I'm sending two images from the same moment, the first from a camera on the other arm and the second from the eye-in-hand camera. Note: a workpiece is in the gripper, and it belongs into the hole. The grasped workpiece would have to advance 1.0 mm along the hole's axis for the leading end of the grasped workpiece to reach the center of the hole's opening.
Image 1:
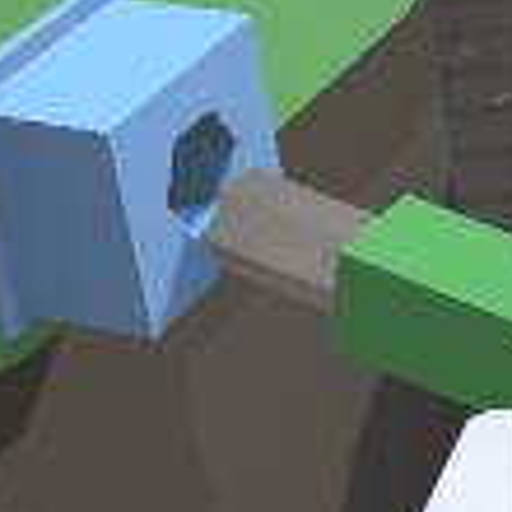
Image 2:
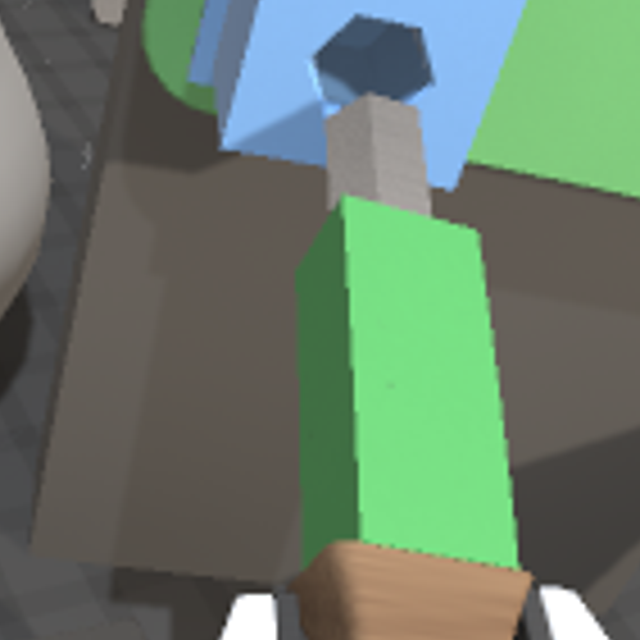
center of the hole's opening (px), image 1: [203, 174]
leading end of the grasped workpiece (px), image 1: [233, 215]
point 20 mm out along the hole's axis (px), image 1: [403, 207]
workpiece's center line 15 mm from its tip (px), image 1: [380, 274]
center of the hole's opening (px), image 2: [371, 71]
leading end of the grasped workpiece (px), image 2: [374, 129]
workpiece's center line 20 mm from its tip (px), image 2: [390, 314]
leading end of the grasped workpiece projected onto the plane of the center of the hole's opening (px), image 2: [372, 123]
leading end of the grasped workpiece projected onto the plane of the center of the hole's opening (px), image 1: [223, 214]
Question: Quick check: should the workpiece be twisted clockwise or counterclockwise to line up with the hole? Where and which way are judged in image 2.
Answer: counterclockwise
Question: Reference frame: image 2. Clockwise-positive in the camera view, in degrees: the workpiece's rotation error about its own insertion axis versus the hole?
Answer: 6°
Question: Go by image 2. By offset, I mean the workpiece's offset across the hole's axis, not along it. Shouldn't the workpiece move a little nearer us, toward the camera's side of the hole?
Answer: Yes
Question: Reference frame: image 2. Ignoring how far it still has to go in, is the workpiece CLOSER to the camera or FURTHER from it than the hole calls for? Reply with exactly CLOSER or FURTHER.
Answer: FURTHER
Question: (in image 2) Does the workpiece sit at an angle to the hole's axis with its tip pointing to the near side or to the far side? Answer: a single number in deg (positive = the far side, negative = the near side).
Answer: -11
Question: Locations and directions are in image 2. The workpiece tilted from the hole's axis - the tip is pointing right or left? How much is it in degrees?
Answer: right, 7°
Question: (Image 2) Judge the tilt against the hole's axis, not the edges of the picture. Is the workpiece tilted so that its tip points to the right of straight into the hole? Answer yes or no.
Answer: yes
